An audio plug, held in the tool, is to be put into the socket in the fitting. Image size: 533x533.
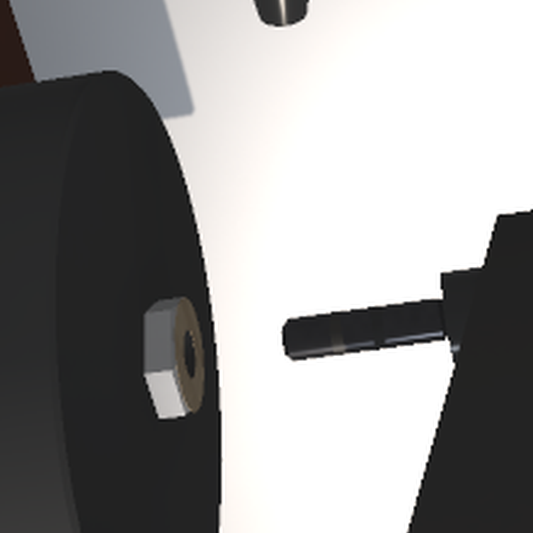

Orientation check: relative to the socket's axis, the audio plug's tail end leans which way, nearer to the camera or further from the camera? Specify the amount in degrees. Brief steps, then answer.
Tip at [284, 340]
10 mm back along its center line: [400, 324]
If it were straight, that would be at [400, 324]
The difference has a component of 0.0 px further from the camera
At about 1.21 px/mm, that's 0.0 / 1.21 = 0.0 mm
Its tail end leans asin(0.0 / 10) = 0° that way
=> 0 deg
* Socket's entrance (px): [189, 354]
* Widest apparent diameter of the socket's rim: 49 px
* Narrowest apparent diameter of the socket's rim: 12 px
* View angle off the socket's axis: 76 deg

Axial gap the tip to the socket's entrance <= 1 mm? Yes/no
No
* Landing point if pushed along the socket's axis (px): [188, 353]
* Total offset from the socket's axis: 0.1 mm
